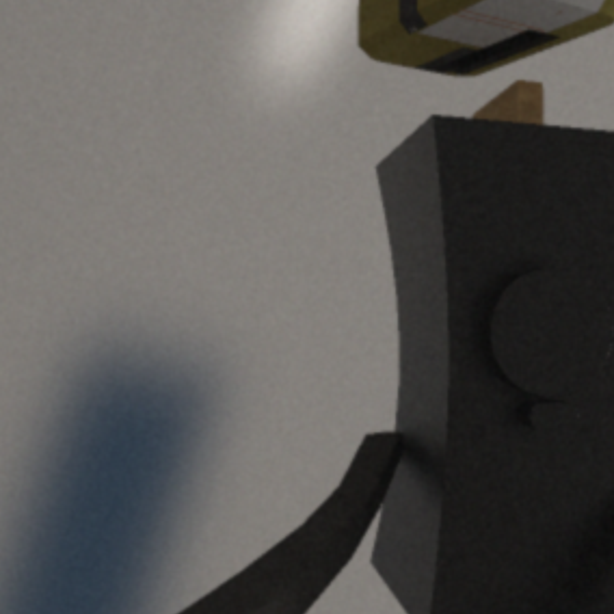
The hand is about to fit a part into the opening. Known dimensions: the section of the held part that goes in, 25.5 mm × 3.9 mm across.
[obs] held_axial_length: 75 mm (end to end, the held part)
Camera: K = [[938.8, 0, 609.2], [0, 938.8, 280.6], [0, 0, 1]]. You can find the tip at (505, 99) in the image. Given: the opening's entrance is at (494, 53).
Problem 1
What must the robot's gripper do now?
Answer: Twist the part 17 degrees clockwise, as seen from its tail end. Shift the part 1.8 mm to the left and 1.3 mm toward the viewer. Then push it straight in.
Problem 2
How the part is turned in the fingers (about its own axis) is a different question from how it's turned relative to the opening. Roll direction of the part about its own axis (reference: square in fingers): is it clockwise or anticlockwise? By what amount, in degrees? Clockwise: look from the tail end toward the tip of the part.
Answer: 22 degrees clockwise
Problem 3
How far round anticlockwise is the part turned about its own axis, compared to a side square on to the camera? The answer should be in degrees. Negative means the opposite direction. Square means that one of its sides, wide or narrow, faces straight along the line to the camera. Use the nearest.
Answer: -17
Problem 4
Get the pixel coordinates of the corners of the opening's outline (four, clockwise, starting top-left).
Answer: (439, 68), (530, 31), (555, 37), (462, 73)
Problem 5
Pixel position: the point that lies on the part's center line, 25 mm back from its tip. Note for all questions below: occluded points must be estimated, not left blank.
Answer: (504, 257)
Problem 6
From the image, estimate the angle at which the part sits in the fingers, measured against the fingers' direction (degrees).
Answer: 71
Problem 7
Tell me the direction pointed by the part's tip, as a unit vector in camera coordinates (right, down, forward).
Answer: [0.00, -1.00, 0.05]
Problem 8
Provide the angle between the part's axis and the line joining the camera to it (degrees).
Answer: 76
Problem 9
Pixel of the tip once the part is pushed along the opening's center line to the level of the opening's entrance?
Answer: (505, 56)
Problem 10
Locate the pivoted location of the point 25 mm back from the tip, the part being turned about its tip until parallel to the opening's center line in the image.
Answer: (504, 257)
